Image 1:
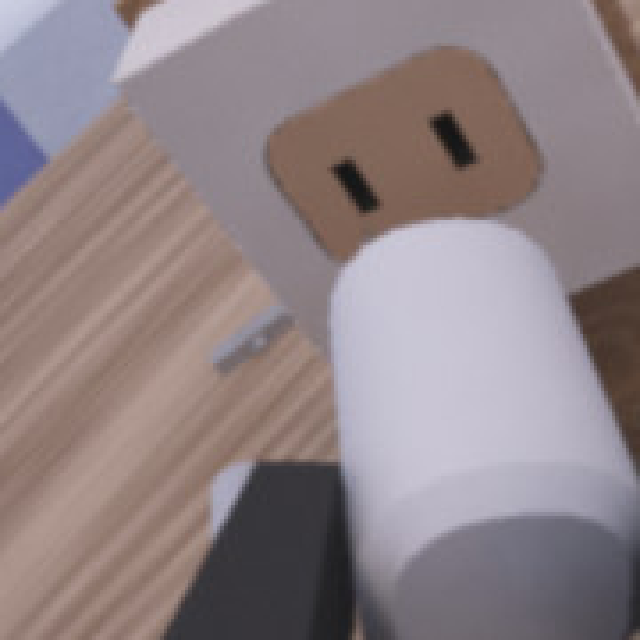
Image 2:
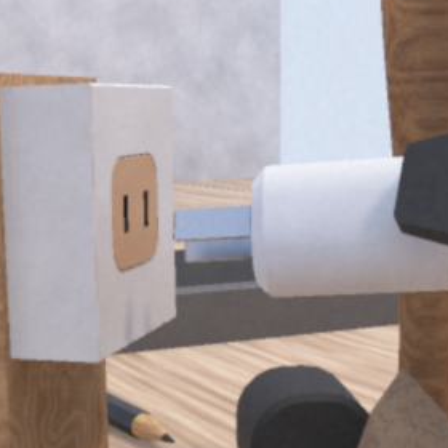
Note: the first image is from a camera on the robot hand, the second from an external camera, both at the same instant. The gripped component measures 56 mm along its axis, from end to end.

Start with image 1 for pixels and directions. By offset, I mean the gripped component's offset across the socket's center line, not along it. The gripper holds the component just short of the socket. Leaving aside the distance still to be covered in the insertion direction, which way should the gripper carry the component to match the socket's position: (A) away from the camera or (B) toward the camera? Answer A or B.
B
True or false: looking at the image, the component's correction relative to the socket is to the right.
False
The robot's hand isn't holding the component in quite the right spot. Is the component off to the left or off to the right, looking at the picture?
It's off to the right.
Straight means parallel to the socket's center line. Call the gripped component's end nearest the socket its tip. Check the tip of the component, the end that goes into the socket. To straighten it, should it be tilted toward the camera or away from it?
Toward the camera
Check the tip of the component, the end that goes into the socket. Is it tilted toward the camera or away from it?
Away from it
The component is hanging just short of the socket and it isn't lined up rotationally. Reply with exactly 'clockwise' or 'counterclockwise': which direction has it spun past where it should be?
clockwise
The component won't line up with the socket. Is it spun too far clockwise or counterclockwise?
It's spun 26° too far clockwise.
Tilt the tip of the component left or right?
Right
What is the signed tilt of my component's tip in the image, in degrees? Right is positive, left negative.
-5°
